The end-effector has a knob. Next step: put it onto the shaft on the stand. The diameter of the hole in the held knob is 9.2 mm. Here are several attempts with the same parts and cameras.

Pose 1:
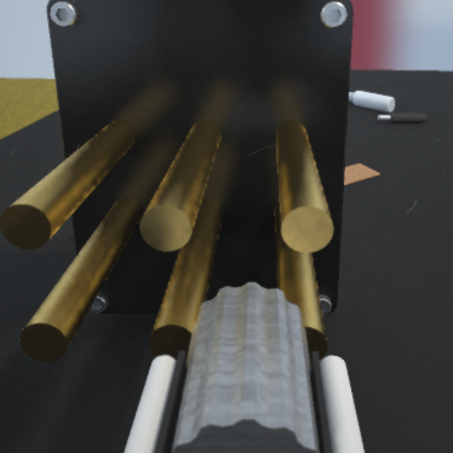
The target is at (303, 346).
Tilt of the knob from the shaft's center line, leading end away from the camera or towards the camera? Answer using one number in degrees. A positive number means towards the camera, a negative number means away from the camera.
0

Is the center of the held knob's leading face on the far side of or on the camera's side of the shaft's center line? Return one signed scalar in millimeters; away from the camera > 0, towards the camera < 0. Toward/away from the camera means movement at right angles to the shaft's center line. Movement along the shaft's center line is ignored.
-4.1

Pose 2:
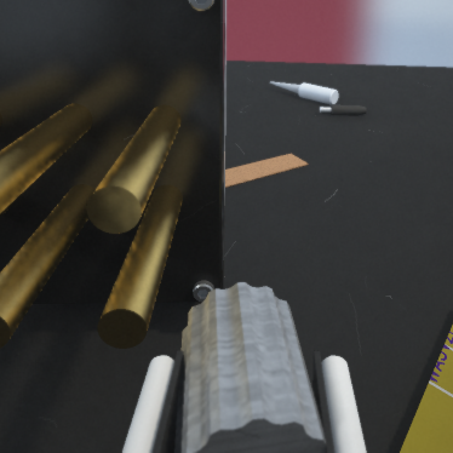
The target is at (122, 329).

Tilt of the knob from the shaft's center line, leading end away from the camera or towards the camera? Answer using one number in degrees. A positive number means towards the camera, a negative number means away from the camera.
-2

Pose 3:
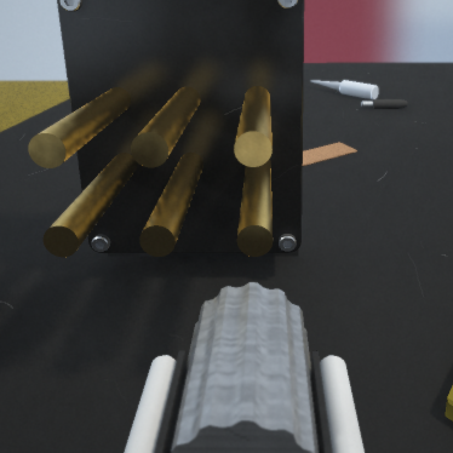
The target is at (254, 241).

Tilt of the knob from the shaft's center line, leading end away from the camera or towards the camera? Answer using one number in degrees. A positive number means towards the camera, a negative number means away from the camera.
0

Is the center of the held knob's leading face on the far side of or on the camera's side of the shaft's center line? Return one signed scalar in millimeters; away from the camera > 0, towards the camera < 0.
0.0

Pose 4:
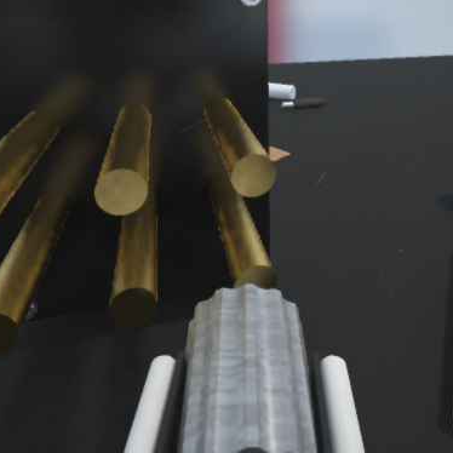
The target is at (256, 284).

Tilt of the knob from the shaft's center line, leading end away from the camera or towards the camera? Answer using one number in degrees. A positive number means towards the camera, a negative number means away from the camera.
6

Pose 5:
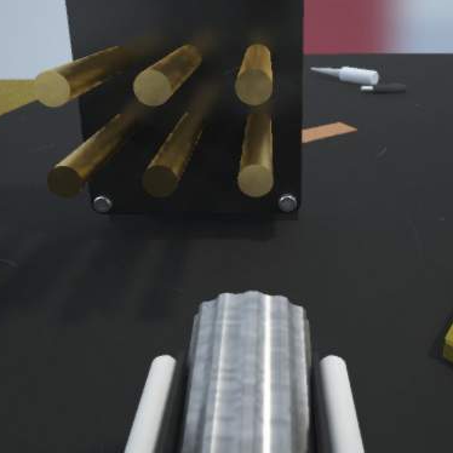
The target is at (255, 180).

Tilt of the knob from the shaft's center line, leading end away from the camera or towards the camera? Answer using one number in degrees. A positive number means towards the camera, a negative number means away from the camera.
22

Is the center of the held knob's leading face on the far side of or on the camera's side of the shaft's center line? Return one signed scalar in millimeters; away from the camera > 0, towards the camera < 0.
10.7

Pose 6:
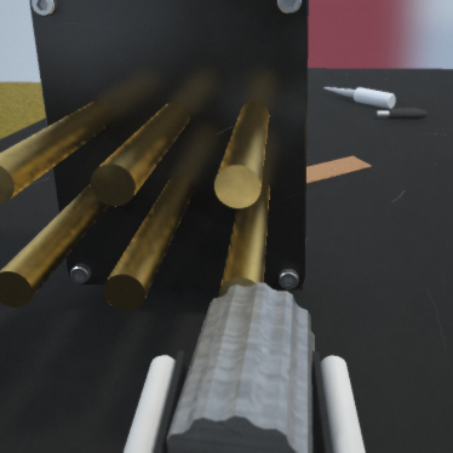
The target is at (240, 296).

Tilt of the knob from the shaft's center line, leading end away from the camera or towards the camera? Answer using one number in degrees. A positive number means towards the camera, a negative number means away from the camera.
0

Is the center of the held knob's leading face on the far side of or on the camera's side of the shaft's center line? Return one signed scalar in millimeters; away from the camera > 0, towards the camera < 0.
-0.5

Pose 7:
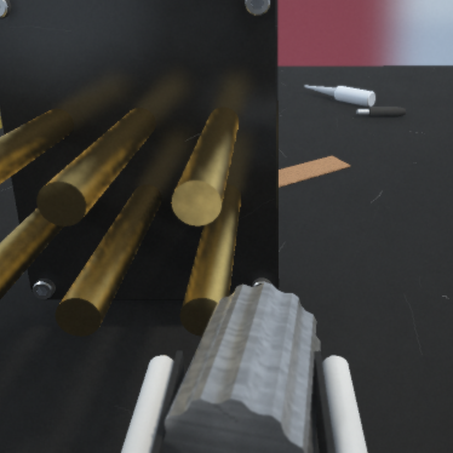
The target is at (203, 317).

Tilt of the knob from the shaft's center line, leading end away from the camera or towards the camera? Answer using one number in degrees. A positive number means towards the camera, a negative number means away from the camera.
-5

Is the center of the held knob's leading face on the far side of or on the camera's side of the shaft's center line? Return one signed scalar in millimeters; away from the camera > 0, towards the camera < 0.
-1.3

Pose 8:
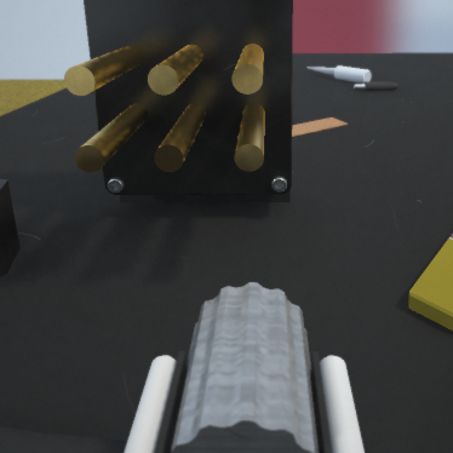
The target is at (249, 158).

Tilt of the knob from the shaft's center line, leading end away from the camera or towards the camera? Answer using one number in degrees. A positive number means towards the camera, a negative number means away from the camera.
0

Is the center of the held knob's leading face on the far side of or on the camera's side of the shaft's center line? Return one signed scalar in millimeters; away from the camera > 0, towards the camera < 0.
11.3
